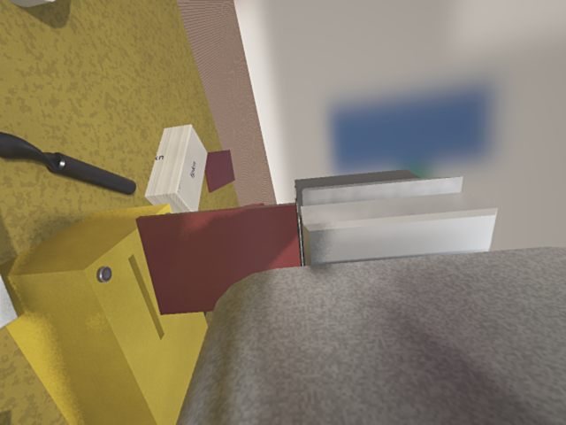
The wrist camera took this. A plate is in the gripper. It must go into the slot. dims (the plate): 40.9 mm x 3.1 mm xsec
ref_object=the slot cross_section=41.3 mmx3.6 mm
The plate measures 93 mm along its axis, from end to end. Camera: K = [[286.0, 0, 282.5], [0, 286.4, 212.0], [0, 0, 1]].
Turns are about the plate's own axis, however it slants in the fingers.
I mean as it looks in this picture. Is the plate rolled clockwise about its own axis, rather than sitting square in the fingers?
yes

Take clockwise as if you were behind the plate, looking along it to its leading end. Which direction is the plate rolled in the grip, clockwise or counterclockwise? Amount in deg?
clockwise, 5°
